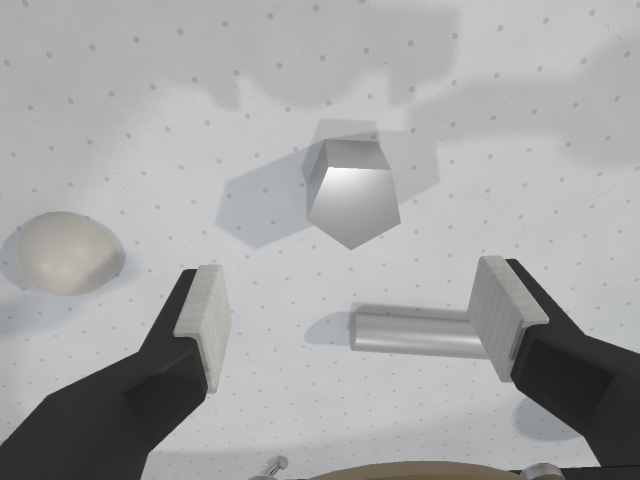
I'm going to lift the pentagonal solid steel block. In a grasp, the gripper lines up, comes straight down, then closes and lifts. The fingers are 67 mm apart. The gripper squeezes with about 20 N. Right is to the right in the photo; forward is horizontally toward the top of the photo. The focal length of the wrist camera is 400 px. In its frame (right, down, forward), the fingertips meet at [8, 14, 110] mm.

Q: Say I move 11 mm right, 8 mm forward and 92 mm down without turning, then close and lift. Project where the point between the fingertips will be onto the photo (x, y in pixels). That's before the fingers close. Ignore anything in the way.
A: [355, 148]

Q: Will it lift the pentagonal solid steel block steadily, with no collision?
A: Yes.

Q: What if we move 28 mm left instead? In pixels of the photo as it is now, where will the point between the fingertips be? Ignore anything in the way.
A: [248, 292]

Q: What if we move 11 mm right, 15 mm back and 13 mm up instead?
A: [396, 365]

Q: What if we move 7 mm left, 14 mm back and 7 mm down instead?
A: [325, 312]

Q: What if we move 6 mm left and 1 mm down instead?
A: [326, 288]
